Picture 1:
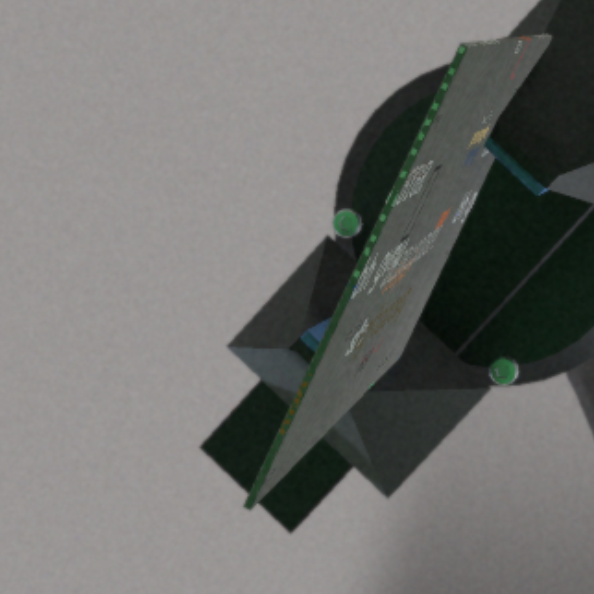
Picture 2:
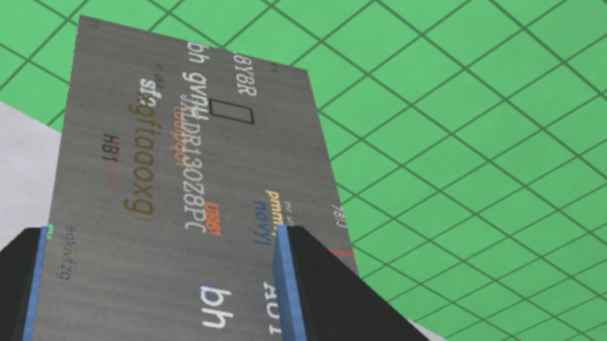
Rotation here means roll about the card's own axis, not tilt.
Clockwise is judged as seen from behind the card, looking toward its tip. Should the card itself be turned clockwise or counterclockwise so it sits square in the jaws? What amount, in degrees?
Counterclockwise, 16.8 degrees
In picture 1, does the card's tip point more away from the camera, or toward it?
Toward
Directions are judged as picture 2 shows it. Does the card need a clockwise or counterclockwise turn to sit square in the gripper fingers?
Counterclockwise
